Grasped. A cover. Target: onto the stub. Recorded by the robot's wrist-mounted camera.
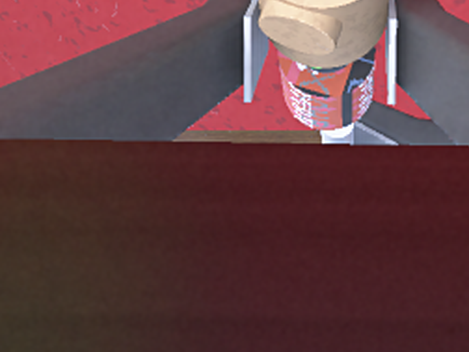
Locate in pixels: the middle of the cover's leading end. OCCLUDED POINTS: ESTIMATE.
(328, 87)
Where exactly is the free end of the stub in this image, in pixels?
(337, 121)
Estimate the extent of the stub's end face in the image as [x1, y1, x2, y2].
[320, 105, 353, 137]
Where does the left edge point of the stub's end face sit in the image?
(320, 122)
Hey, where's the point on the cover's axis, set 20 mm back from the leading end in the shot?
(326, 35)
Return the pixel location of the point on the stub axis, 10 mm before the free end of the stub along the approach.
(336, 101)
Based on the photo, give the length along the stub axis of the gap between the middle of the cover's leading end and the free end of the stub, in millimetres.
18
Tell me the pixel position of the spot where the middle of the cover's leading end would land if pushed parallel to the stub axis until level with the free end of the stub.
(330, 126)
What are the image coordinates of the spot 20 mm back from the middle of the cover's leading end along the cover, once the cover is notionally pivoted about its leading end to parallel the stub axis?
(326, 35)
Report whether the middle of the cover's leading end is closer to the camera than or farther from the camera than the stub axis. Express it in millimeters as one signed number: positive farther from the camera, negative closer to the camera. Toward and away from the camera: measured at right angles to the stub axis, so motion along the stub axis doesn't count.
-1
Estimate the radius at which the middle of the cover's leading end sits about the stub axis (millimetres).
1
